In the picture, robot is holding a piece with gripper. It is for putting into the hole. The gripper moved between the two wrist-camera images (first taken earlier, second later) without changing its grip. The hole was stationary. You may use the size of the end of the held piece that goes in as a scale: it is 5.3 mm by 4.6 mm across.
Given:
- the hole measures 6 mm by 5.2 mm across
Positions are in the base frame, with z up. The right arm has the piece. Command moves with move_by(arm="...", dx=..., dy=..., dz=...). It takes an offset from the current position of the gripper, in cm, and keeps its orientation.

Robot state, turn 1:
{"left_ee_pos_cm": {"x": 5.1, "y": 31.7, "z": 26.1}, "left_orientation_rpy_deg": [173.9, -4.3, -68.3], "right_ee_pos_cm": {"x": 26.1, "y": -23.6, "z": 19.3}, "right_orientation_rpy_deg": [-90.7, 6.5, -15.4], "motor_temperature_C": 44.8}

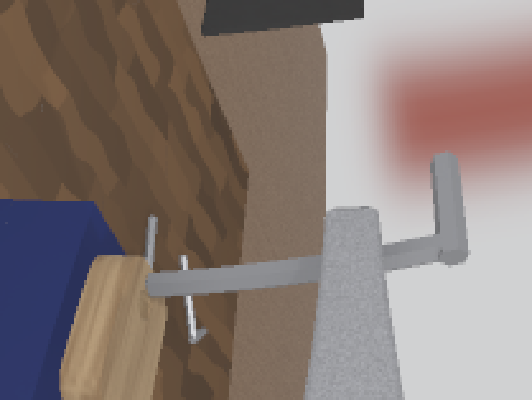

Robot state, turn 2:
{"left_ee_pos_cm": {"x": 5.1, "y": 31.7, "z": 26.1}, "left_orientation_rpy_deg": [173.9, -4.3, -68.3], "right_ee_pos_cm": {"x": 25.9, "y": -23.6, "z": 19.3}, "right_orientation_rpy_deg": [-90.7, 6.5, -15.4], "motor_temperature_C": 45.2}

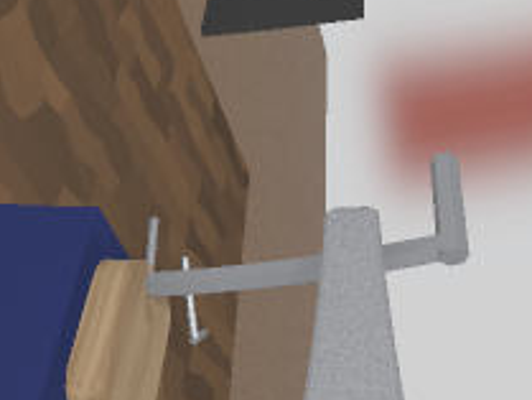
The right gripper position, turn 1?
{"x": 26.1, "y": -23.6, "z": 19.3}
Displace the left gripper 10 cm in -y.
move_by(arm="left", dx=0.0, dy=-10.0, dz=0.0)
